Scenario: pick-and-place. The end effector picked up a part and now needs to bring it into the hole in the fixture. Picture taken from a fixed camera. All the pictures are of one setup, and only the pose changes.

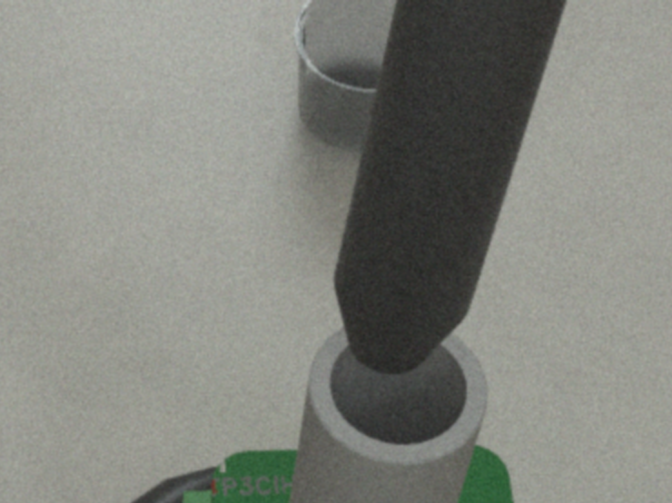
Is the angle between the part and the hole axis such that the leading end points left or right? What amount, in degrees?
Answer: 2° left

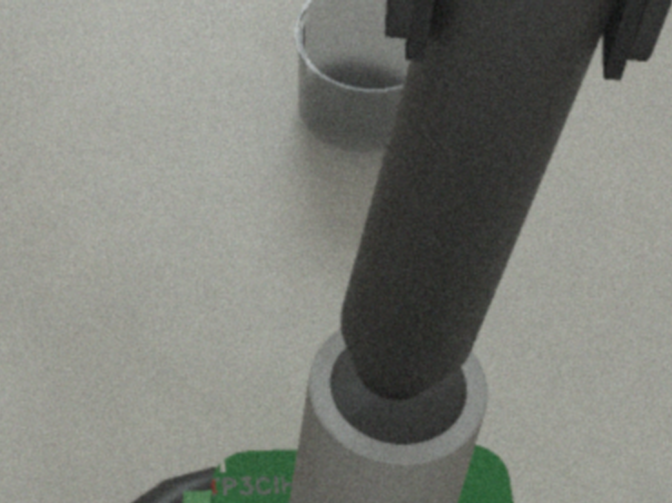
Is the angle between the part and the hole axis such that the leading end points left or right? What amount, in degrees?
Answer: 3° left
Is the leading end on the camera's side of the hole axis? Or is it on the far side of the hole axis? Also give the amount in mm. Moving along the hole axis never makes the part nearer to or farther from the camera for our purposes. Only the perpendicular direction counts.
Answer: 1.3 mm to the far side

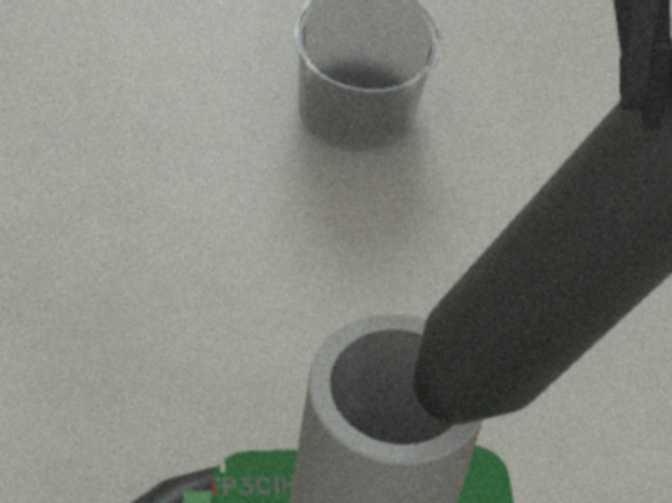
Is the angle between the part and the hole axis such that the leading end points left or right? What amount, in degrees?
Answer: 18° left
